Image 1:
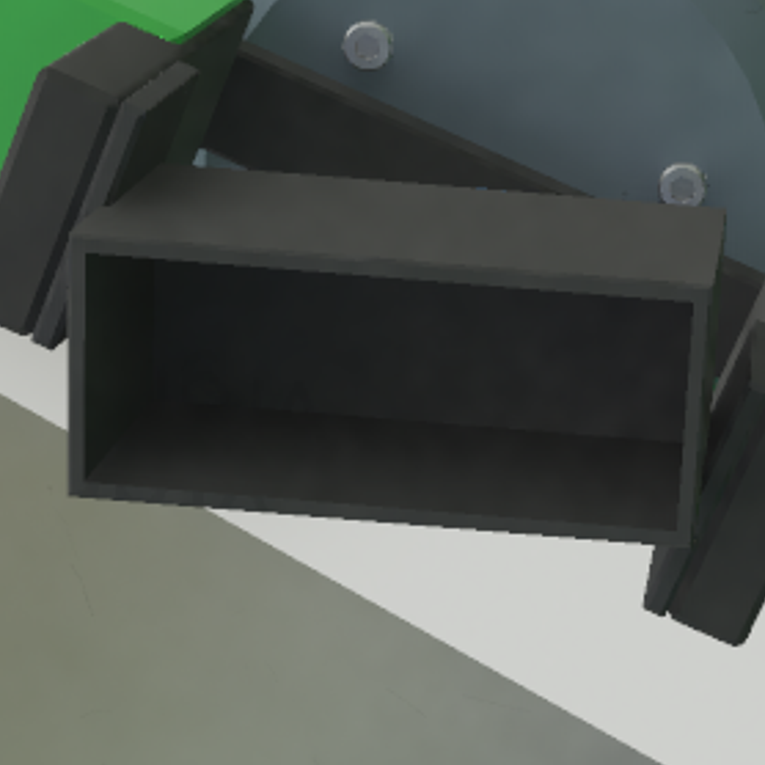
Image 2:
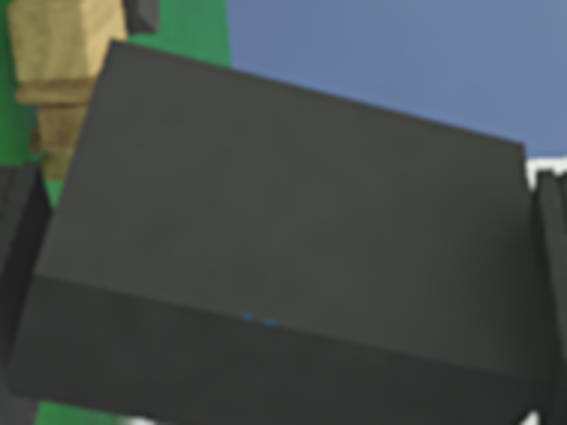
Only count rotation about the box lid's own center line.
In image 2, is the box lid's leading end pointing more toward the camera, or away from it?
Away

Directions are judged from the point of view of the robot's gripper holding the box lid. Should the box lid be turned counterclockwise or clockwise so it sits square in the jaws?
Counterclockwise
